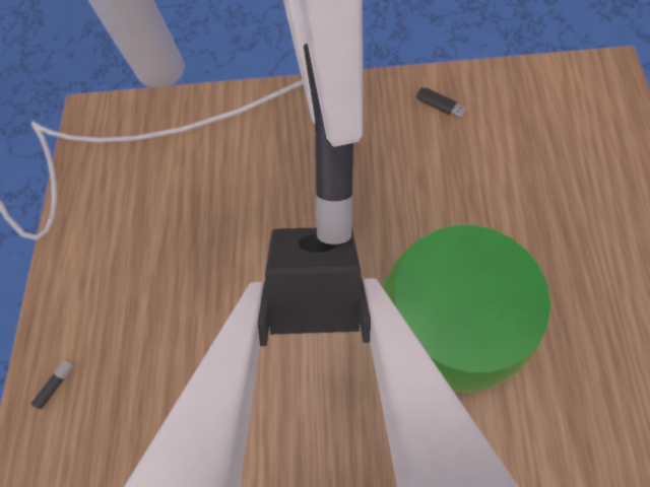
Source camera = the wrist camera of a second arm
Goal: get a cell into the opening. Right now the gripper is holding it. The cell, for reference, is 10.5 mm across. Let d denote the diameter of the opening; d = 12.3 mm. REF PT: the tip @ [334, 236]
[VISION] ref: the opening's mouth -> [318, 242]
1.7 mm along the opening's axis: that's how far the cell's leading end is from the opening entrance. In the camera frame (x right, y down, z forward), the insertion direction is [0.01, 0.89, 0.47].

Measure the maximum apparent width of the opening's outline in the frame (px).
40

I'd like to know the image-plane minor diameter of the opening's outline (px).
18

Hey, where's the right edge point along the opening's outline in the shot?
[338, 242]

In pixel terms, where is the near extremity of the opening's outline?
[318, 252]

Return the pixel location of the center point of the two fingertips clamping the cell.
[336, 133]

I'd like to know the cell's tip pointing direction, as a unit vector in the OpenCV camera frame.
[0.01, 0.86, 0.51]

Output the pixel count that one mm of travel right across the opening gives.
3.3

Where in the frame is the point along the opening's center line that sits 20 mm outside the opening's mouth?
[317, 180]

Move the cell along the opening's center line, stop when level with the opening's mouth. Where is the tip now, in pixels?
[334, 241]

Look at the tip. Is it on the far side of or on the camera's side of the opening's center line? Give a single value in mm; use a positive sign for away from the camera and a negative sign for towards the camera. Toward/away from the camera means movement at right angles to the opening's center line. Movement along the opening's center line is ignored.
+0.8

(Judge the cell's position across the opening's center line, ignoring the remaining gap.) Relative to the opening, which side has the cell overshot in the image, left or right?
Right
